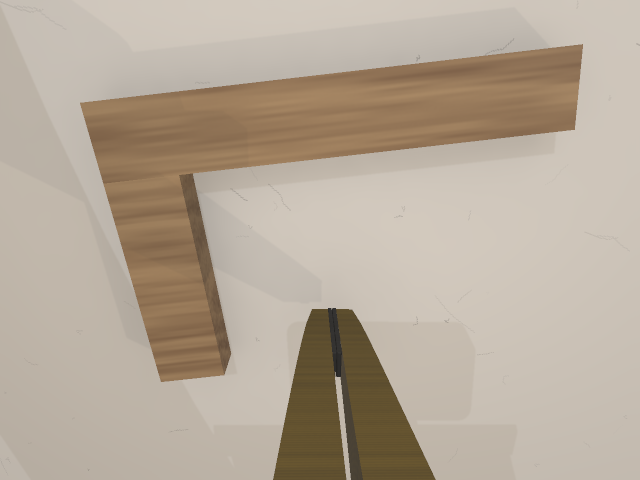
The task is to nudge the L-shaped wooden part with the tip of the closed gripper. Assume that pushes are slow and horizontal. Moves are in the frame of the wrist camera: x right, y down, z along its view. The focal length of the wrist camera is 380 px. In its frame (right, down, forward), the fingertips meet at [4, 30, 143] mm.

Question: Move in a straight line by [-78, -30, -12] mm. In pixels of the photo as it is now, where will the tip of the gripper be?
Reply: [105, 238]

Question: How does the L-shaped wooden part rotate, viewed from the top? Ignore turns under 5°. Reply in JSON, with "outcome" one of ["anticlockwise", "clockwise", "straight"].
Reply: {"outcome": "clockwise"}

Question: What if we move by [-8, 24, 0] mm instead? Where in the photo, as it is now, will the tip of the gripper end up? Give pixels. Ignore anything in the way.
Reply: [310, 382]

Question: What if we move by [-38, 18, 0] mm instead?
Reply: [230, 367]
